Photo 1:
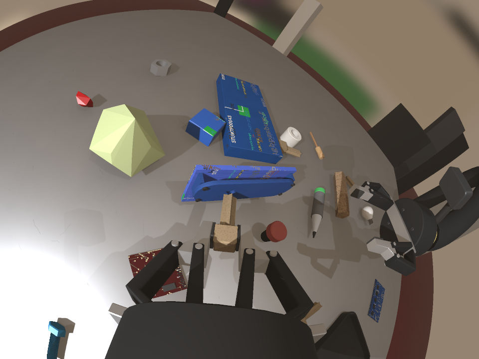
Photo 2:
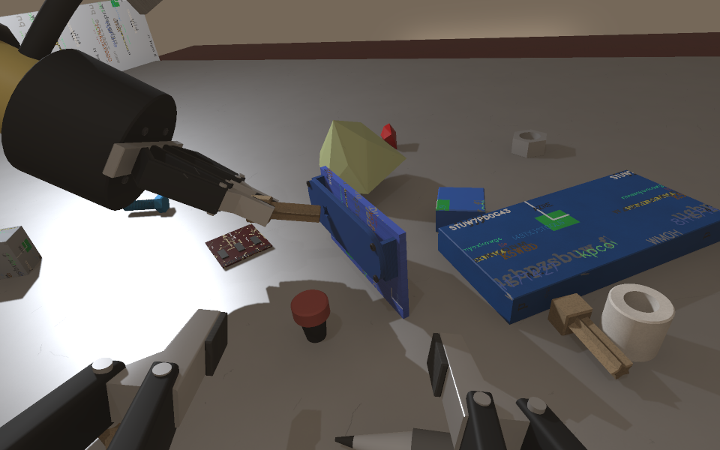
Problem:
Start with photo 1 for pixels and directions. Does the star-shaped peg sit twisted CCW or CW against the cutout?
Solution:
It sits twisted 18° CCW.

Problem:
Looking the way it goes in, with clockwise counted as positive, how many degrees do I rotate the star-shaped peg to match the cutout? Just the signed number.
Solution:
+18

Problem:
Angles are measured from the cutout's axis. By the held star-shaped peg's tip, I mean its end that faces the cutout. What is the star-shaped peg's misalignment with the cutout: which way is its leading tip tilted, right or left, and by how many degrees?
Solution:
Right, 15 degrees

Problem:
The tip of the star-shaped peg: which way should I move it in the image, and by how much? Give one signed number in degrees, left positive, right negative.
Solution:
15°

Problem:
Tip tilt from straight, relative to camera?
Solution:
24° away from the camera.

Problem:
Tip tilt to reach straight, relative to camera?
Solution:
24° toward the camera.

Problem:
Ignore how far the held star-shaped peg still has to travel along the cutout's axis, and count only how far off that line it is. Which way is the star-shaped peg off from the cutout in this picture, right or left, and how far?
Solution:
Left, 1 mm

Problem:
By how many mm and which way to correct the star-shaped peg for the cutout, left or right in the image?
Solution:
1 mm right
